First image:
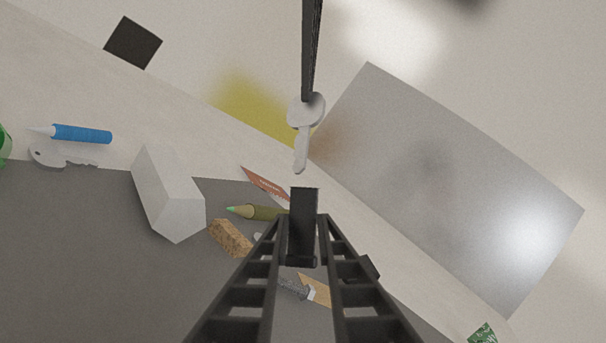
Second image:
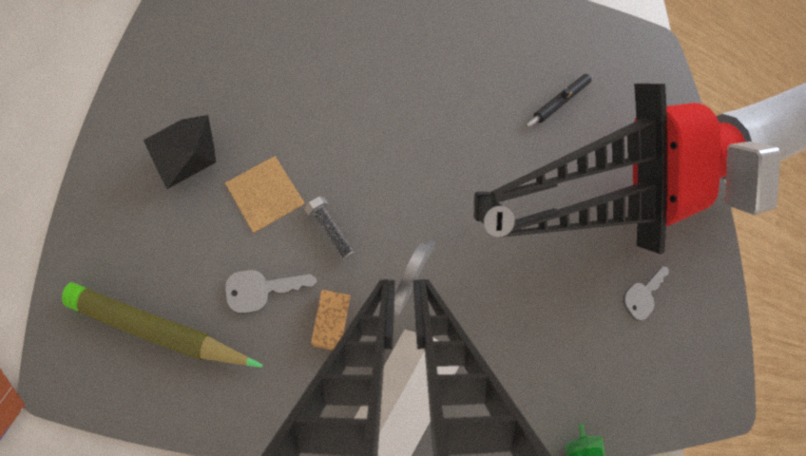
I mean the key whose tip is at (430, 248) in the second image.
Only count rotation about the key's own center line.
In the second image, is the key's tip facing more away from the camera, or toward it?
away
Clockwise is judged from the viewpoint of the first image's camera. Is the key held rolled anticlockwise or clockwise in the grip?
anticlockwise
